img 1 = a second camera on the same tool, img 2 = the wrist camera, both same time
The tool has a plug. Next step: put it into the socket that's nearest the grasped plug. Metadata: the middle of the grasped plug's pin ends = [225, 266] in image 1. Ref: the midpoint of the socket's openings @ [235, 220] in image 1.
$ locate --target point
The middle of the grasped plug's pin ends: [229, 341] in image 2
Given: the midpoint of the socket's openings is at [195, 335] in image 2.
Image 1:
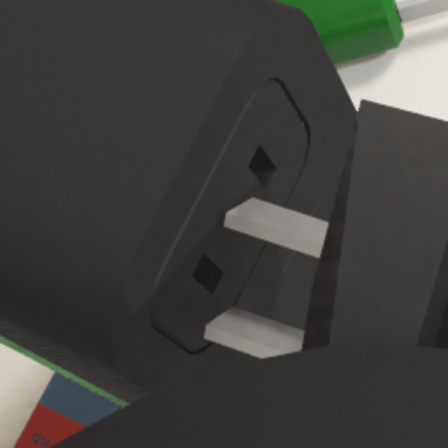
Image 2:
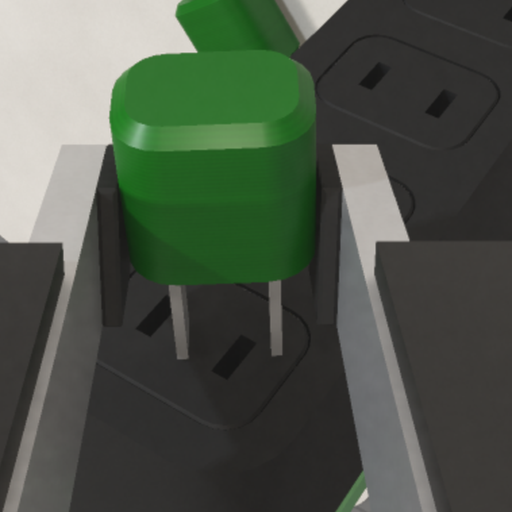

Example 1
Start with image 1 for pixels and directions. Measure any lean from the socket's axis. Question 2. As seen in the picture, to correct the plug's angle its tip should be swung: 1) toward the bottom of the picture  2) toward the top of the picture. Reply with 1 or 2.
2
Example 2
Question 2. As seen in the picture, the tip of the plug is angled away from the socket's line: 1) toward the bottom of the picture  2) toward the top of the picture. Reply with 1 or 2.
1
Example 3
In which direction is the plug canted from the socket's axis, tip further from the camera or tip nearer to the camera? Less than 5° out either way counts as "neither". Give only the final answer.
neither
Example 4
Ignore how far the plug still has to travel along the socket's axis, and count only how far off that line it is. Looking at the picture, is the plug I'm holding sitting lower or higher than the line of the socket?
lower
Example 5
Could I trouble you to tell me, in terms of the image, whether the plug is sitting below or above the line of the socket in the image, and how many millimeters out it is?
Below, 4.9 mm
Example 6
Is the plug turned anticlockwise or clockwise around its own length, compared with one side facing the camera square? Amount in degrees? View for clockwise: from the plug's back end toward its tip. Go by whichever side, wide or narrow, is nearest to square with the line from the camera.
Anticlockwise, 24°
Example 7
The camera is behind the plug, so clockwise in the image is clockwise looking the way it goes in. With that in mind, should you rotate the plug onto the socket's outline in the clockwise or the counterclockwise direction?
Rotate it in the clockwise direction.
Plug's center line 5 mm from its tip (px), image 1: [268, 281]
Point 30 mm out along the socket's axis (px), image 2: [195, 182]
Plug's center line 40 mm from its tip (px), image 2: [213, 113]
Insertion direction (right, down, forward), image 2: [-0.03, 0.71, 0.70]
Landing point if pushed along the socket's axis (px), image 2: [229, 344]
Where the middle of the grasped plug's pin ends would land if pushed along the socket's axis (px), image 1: [219, 263]
